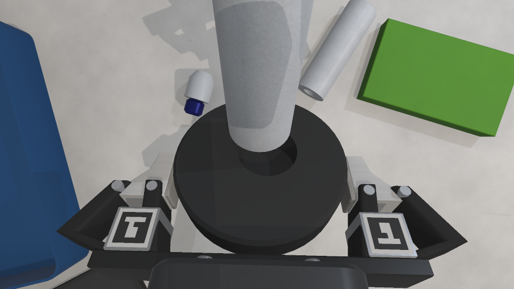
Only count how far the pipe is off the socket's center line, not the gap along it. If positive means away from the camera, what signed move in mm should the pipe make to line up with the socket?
-4 mm
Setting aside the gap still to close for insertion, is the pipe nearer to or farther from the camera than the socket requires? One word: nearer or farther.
farther
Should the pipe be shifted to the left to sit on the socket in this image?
No
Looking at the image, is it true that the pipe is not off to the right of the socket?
Yes
